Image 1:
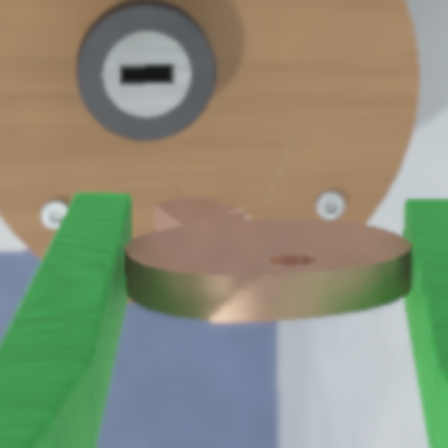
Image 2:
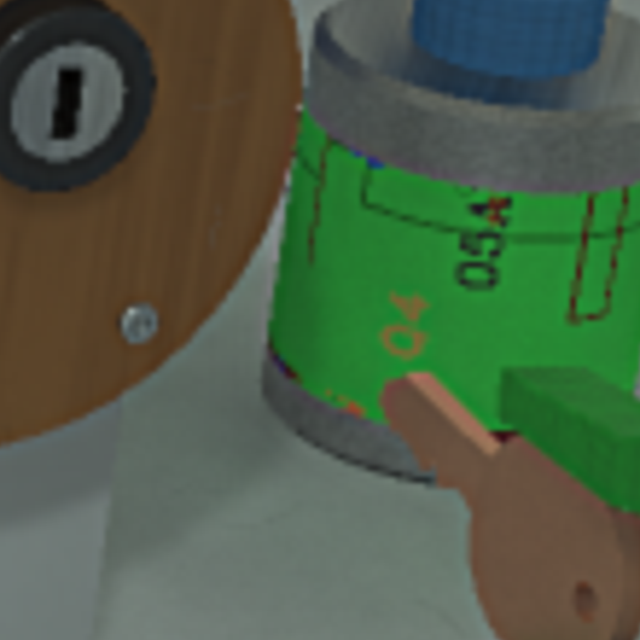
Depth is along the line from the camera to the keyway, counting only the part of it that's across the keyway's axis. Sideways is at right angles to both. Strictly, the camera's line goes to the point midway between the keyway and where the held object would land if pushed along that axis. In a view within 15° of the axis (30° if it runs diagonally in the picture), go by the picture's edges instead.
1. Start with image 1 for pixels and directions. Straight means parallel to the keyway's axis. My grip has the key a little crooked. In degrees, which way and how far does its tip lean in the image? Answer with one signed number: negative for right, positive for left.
9°
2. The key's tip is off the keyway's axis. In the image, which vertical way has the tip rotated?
Down
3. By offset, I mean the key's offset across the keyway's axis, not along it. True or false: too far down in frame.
False
